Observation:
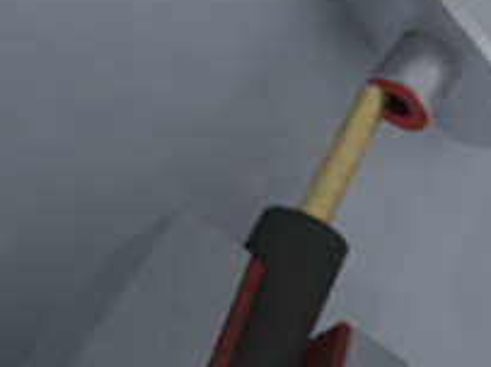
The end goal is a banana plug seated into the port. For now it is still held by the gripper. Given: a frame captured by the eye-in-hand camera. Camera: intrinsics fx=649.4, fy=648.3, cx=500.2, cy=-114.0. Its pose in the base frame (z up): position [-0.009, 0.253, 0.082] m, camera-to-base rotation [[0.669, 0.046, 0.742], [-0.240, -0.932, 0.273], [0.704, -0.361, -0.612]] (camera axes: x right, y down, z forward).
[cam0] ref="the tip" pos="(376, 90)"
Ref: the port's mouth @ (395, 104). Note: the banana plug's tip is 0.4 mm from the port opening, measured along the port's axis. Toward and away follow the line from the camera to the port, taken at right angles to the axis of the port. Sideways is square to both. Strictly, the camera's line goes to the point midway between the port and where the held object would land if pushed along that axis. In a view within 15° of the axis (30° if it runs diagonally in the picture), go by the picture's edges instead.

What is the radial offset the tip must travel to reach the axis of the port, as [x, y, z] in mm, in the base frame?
[1.7, -2.4, 0.6]

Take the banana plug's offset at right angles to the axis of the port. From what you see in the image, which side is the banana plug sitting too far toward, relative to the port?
The left

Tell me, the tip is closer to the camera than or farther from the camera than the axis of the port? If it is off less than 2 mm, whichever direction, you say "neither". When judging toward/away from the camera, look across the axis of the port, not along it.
neither

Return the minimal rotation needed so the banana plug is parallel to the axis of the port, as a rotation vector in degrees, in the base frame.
[2, -3, -8]

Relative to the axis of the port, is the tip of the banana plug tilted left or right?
Left

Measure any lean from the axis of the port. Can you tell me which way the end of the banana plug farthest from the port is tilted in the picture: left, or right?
Right

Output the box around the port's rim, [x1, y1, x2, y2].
[380, 92, 410, 117]

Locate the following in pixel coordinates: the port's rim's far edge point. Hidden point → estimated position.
(390, 112)

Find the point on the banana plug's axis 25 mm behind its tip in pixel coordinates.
(269, 304)

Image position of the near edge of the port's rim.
(401, 97)

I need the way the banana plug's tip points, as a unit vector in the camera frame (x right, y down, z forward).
[0.27, -0.59, 0.76]

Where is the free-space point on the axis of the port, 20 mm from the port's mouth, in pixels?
(293, 251)

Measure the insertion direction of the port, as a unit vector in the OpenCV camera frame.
[0.41, -0.50, 0.76]

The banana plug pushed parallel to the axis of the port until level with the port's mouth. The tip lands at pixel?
(378, 88)

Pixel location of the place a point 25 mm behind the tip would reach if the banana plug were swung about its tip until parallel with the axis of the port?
(234, 282)

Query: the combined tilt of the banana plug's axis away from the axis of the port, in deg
9°
